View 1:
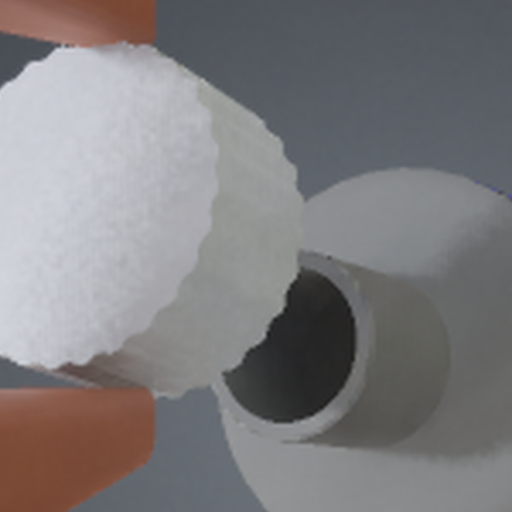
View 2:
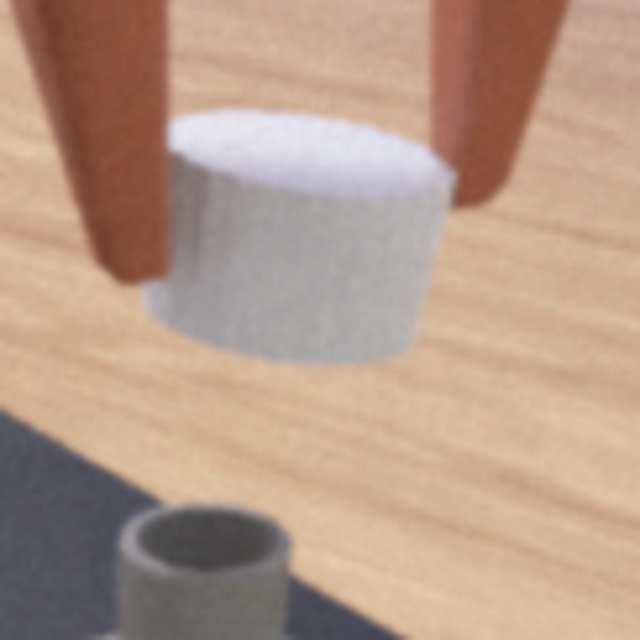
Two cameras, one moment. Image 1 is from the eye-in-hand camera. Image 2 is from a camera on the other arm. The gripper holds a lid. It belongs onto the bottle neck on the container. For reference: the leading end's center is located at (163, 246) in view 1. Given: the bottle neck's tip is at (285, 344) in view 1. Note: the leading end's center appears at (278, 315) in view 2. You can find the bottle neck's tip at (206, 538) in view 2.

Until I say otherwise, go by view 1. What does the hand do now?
Swing the lid's tail end 6° toward the bottom of the picture, pivoting on its leading end. Shift the lid 5.2 mm toward the bottom of the picture and 1.2 mm toward the viewer. Then guide it straight on.
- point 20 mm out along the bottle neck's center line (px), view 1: (147, 315)
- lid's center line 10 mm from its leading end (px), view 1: (85, 208)
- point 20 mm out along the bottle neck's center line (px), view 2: (220, 301)
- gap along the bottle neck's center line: 18.4 mm
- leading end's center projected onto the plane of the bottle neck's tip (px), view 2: (259, 529)
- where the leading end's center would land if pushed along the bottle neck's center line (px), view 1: (288, 280)
